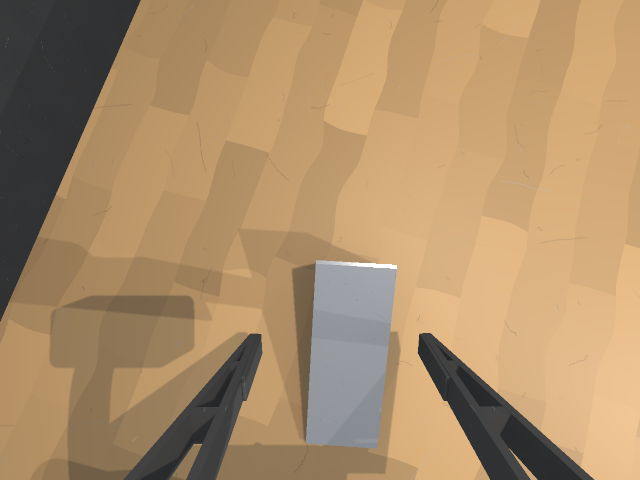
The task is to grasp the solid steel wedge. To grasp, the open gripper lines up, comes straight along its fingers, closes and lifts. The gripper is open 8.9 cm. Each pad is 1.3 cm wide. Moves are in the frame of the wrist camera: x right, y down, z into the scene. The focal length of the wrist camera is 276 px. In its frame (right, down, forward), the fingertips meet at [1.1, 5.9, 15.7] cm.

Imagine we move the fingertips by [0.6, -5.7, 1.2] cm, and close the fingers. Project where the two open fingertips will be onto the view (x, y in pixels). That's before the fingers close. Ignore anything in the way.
[276, 242] and [421, 241]

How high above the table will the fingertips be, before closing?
2.4 cm

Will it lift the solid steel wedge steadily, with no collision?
No.
